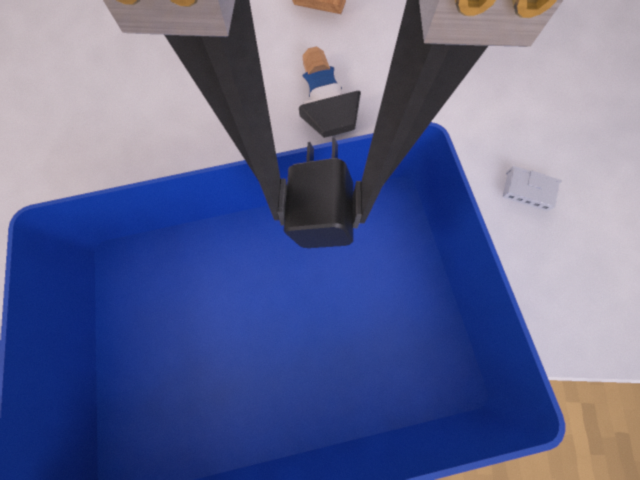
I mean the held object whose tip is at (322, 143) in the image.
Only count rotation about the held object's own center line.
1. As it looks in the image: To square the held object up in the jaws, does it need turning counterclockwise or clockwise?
clockwise

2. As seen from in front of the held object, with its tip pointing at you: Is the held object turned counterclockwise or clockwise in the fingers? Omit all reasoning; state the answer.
clockwise
